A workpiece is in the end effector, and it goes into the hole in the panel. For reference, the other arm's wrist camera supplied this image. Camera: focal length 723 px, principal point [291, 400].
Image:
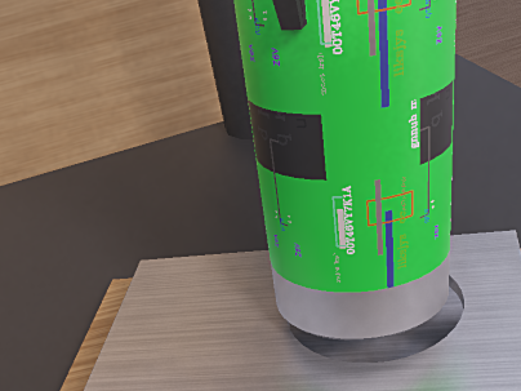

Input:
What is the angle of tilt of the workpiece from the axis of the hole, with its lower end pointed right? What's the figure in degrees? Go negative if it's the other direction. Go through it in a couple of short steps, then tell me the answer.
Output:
Lower end at [361, 296]
50 mm back along its center line: [353, 159]
If it were straight, that would be at [348, 166]
The difference has a component of 5.9 px right
At about 3.18 px/mm, that's 5.9 / 3.18 = 1.9 mm
Its tail end leans asin(1.9 / 50) = 2° that way, so its lower end points left
So: -2
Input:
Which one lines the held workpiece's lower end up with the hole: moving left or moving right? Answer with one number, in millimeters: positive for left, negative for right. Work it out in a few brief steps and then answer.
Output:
Lower end at [361, 296], hole at [373, 305]
Gap along the axis ≈ 3.4 mm
Pushed straight in, it lands at [362, 304]
Its miss has a component of 11.4 px left
Scale that way ≈ 2.77 px/mm
Offset = 11.4 / 2.77 = 4.1 mm
So: -4.1
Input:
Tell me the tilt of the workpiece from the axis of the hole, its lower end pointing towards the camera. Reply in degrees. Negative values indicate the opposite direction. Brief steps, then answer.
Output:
If it were straight, the workpiece would be seen about 55° from end-on
It's seen about 60° from end-on
Its tail end leans 60 - 55 = 5° away from the camera, so its lower end points towards the camera
So: 5
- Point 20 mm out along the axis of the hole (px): [369, 257]
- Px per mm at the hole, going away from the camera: 1.6
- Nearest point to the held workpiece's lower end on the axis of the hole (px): [373, 297]
